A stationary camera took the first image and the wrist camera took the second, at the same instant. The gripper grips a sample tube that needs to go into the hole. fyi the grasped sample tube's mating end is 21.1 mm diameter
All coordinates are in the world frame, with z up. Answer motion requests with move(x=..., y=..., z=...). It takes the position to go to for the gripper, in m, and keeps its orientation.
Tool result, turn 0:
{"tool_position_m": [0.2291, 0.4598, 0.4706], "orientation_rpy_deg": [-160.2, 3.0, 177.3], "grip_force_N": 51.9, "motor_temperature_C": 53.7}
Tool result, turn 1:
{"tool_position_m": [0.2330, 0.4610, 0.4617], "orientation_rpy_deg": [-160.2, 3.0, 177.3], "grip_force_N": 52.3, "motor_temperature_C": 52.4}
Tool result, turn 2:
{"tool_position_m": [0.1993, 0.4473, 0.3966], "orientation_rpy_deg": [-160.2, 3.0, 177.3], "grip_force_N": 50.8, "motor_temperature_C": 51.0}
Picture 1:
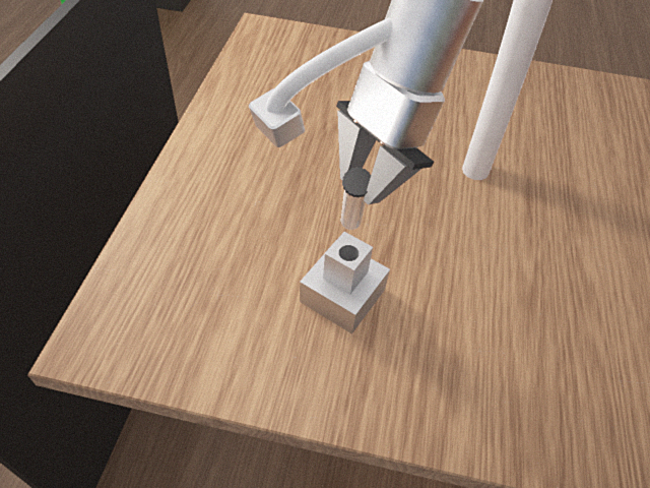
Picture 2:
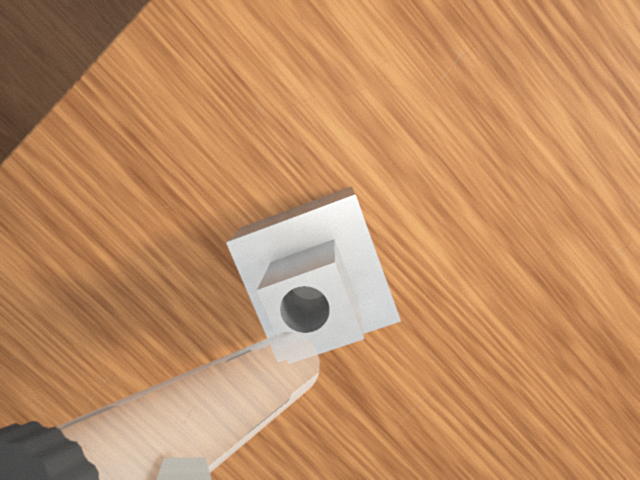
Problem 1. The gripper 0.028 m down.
move(x=0.1993, y=0.4473, z=0.3686)
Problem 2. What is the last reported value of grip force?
50.8 N
